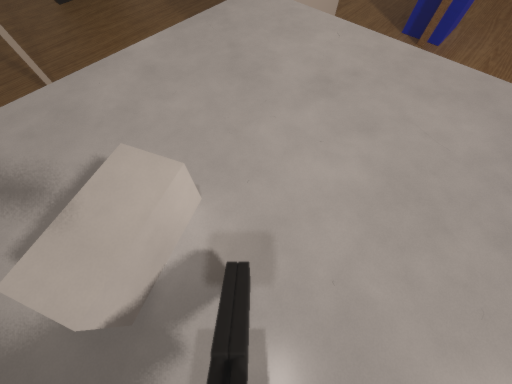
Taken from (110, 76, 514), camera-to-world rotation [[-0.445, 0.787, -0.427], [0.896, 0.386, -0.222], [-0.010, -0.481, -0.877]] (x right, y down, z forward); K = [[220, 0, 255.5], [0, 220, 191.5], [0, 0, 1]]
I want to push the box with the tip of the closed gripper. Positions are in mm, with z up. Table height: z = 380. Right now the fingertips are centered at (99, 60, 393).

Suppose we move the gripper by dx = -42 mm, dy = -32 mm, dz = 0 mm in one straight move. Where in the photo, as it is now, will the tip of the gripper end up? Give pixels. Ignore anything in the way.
(226, 187)

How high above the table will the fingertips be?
13 mm

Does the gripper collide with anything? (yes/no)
no

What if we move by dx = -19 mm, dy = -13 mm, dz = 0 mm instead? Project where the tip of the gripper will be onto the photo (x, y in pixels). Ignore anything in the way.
(234, 232)

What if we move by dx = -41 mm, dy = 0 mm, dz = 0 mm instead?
(271, 210)
